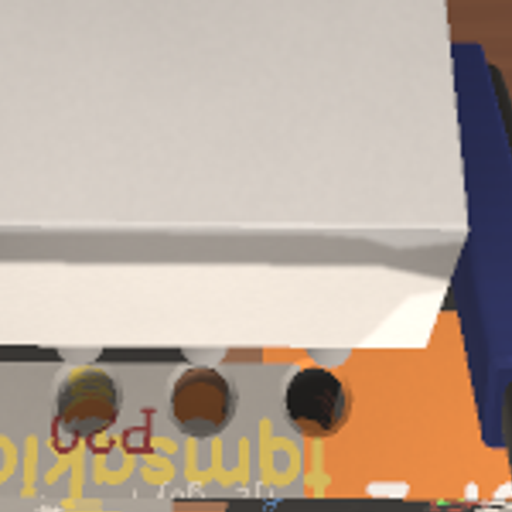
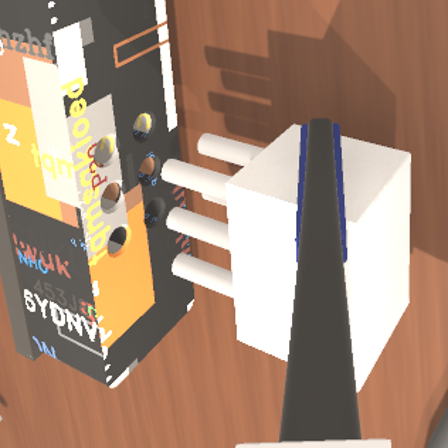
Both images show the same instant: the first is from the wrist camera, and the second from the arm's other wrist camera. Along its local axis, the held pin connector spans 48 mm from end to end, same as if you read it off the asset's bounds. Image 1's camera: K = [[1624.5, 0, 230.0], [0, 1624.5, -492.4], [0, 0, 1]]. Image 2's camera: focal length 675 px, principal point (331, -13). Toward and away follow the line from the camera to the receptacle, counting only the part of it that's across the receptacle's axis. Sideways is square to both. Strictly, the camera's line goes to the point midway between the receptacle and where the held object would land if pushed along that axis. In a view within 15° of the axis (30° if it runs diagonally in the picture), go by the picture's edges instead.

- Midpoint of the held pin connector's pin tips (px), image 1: (205, 275)
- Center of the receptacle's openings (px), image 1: (201, 335)
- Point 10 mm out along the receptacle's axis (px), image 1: (203, 303)
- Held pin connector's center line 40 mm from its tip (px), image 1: (214, 103)
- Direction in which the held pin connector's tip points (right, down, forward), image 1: [-0.03, 0.69, 0.72]
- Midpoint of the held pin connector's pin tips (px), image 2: (191, 202)
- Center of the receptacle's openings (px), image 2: (132, 183)
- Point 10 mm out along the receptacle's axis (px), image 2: (164, 194)
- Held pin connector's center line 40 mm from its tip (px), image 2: (350, 256)
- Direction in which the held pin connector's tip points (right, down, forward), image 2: [-0.88, -0.12, 0.45]
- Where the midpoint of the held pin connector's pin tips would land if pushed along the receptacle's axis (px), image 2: (132, 183)
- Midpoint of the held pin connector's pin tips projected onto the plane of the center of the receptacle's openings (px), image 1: (201, 333)
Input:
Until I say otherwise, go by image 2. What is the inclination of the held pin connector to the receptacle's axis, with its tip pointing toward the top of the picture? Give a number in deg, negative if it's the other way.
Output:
0
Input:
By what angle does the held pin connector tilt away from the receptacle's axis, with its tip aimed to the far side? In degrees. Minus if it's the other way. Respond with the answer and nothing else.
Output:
0
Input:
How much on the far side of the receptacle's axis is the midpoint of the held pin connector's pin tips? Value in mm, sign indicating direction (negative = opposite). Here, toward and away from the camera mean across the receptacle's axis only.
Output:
0
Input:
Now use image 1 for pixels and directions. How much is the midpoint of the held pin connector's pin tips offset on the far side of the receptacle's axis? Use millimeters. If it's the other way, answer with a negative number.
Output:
0
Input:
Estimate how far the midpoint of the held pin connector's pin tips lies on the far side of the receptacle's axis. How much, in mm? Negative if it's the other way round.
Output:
0
